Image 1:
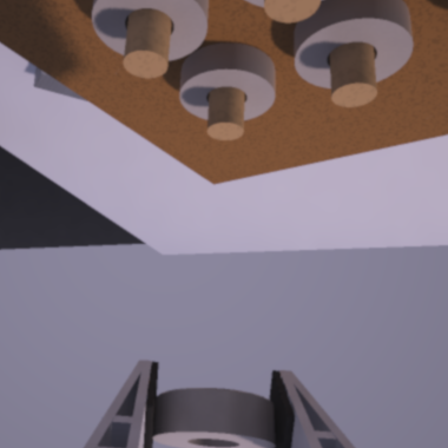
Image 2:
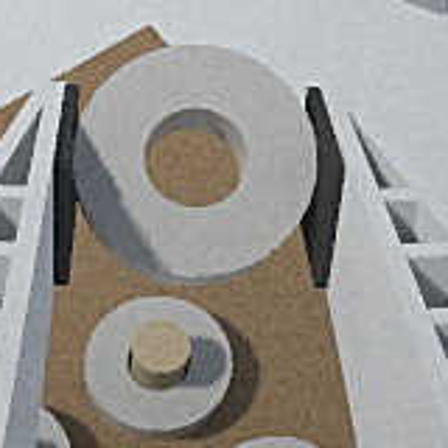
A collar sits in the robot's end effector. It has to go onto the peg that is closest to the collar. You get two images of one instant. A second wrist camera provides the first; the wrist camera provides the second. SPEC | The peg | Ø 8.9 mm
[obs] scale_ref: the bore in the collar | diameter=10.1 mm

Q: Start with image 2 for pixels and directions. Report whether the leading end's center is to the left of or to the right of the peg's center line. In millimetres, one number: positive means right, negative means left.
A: 0.1
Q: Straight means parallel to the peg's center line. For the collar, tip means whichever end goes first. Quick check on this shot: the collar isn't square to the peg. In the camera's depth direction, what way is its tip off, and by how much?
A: Away from the camera, 13°
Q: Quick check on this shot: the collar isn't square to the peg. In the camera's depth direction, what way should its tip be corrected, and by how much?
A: Toward the camera, 13°
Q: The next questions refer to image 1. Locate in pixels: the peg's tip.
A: (225,131)
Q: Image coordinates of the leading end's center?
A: (214,402)
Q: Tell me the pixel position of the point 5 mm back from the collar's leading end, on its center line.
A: (213,428)
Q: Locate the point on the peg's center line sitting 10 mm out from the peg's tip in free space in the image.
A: (223,169)
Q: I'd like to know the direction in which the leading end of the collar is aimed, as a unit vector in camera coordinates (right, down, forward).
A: [0.07, -0.84, 0.54]
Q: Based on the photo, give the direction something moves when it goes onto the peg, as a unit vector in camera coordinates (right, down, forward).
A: [0.07, -0.94, 0.34]
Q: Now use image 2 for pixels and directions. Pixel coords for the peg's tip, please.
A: (161,346)
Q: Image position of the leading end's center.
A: (190,175)
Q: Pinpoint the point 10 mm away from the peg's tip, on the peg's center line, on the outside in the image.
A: (164,327)
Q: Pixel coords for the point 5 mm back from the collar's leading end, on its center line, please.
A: (194,163)
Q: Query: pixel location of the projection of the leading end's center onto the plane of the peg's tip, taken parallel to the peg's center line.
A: (162,344)
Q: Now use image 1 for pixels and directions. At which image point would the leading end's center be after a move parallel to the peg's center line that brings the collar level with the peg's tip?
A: (224,132)
